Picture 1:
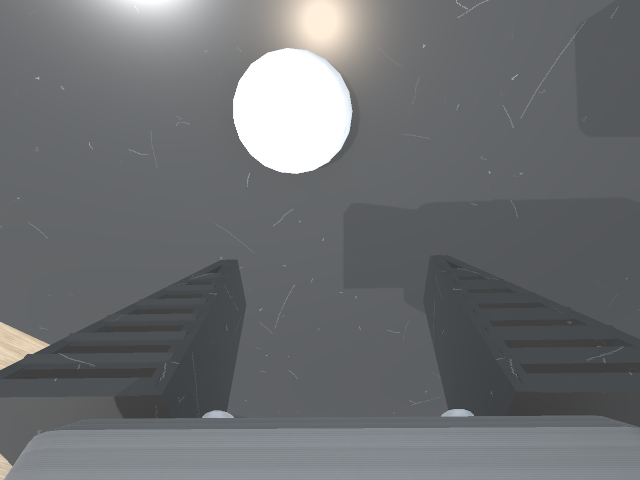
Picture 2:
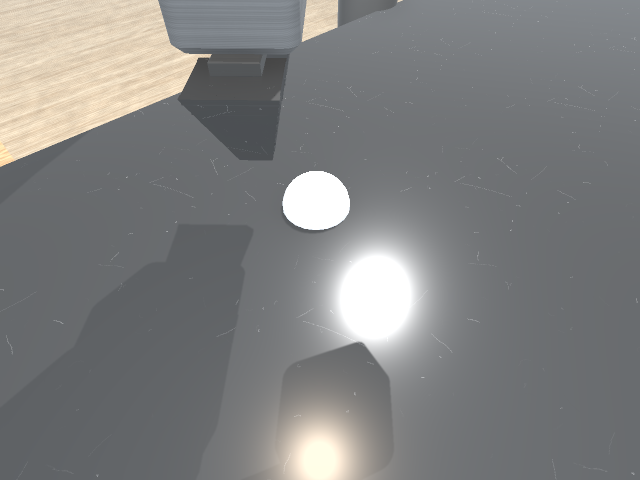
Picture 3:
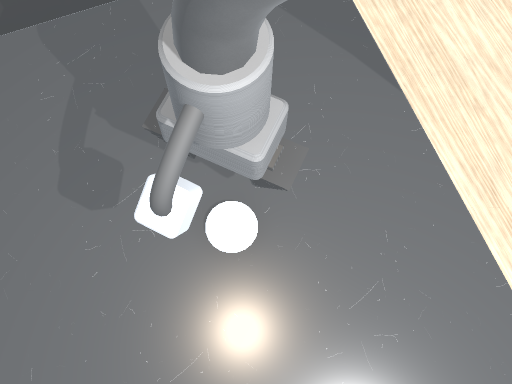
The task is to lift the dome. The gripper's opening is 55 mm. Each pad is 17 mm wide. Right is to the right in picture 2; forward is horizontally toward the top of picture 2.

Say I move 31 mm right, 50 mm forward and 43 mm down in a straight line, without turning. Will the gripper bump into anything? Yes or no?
No
